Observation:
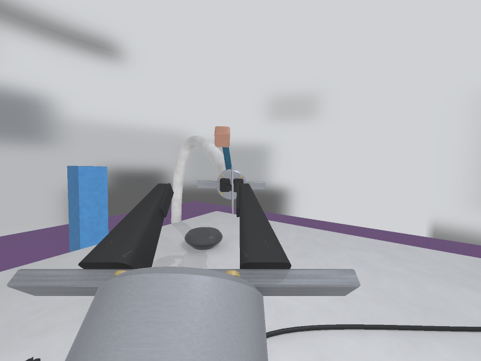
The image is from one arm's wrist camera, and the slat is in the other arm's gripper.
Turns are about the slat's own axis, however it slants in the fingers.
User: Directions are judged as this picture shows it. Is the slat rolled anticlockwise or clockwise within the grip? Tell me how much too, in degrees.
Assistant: Anticlockwise, 2.0 degrees
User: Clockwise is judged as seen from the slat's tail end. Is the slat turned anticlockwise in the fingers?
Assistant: No
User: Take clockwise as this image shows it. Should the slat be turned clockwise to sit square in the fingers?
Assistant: Yes
